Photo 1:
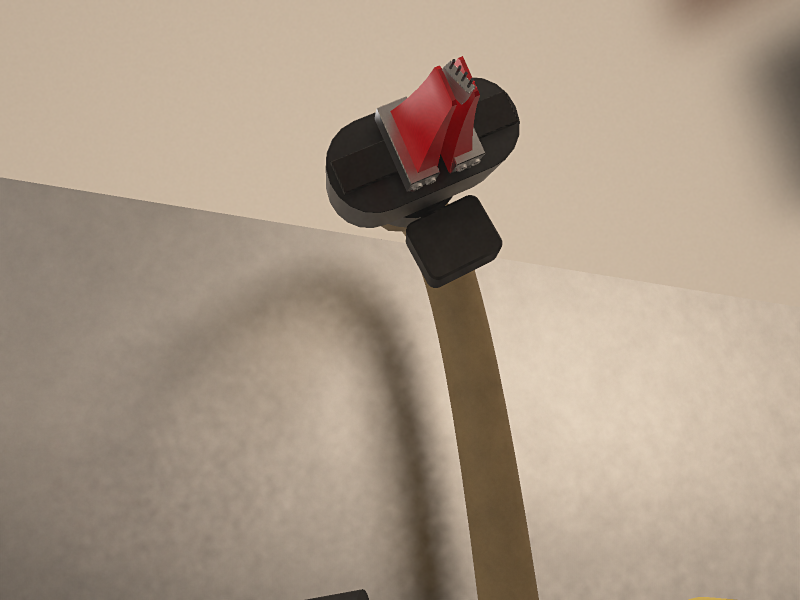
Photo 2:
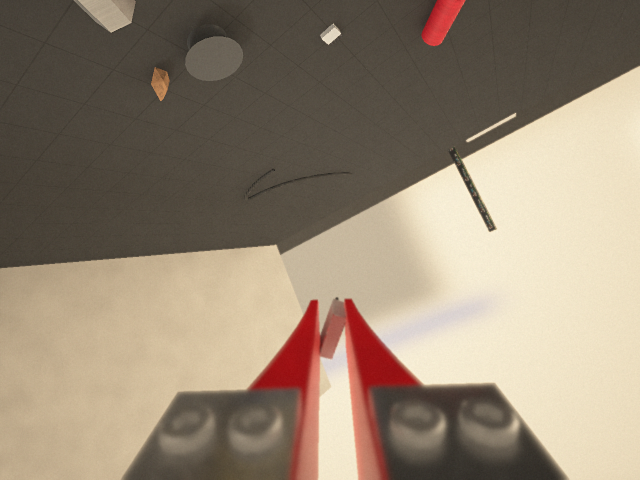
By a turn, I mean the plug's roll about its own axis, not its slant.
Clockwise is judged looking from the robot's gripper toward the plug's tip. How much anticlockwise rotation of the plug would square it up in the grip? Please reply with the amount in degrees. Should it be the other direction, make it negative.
20.6
